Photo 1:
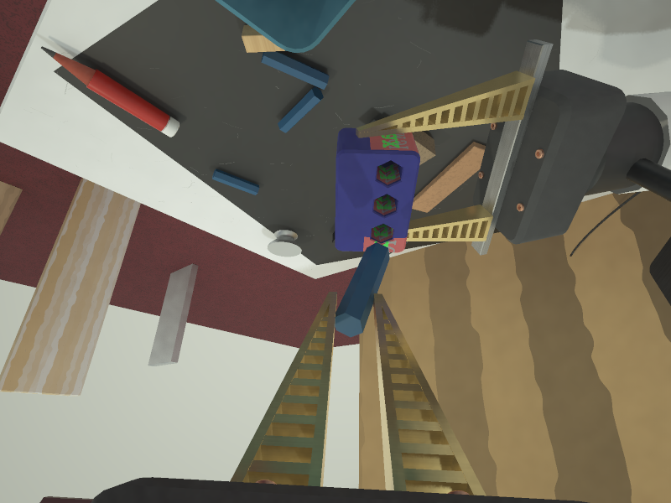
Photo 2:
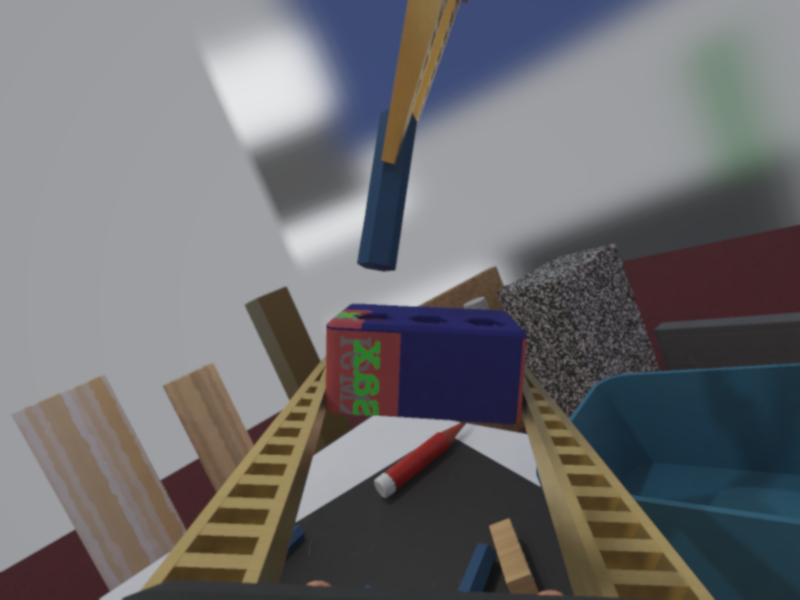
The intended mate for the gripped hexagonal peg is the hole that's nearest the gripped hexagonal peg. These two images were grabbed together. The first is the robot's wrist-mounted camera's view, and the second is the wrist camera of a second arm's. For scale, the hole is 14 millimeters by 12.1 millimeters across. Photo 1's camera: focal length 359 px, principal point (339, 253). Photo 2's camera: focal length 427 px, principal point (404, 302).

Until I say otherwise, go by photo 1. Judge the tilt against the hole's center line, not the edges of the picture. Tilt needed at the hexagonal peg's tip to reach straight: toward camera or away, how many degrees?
Toward, 8°
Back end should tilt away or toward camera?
away
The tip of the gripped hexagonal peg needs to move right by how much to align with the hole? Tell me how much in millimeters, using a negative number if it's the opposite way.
3
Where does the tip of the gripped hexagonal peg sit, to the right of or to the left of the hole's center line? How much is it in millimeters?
3 mm left
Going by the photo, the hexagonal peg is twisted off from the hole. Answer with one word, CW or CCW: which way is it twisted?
CCW
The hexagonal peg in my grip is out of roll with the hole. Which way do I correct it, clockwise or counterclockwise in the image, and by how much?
Clockwise, by 13°.
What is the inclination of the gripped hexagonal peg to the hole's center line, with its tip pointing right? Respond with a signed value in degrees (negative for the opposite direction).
16
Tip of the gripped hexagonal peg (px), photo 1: (378, 253)
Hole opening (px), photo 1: (382, 234)
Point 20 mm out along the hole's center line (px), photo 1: (384, 258)
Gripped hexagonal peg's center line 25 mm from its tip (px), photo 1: (366, 282)
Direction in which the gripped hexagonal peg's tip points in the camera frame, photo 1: [0.31, -0.54, 0.78]
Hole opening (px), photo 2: (374, 316)
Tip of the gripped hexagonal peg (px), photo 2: (376, 267)
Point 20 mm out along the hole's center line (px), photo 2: (376, 255)
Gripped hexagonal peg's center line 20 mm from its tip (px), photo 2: (385, 209)
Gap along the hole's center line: 16 mm
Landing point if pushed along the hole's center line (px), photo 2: (375, 314)
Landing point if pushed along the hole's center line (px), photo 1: (376, 234)
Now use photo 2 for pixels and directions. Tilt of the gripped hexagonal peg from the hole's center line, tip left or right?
Left
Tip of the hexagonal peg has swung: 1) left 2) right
1
